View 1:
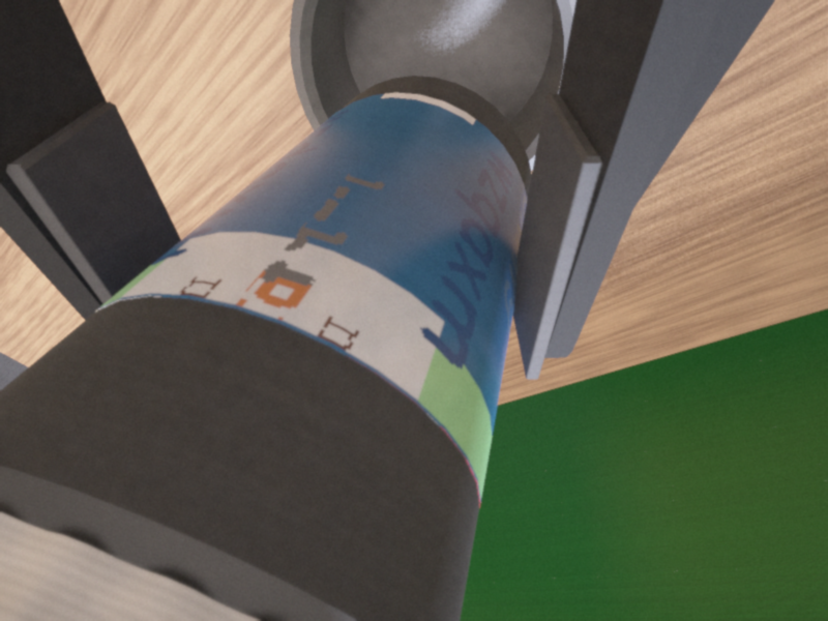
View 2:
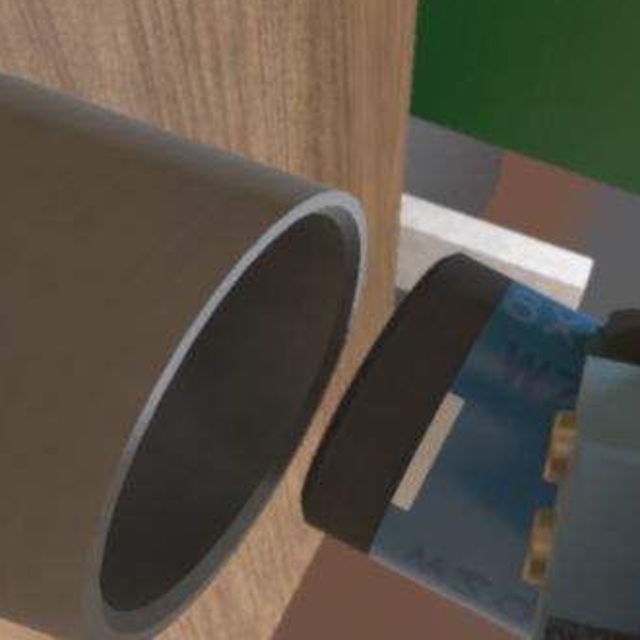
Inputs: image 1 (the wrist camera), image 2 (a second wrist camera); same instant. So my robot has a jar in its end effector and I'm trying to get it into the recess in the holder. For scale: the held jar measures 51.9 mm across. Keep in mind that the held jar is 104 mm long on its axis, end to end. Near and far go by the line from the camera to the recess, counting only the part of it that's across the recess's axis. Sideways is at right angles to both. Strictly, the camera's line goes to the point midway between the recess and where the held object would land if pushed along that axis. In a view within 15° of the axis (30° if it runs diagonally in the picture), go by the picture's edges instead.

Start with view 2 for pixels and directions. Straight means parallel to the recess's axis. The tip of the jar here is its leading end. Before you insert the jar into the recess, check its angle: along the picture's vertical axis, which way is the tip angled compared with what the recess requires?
Up
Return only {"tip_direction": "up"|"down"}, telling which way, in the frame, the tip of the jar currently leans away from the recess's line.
{"tip_direction": "up"}
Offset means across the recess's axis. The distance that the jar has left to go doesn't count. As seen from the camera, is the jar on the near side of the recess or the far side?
far
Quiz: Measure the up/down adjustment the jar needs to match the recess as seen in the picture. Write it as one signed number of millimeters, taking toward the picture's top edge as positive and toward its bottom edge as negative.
-9.8 mm
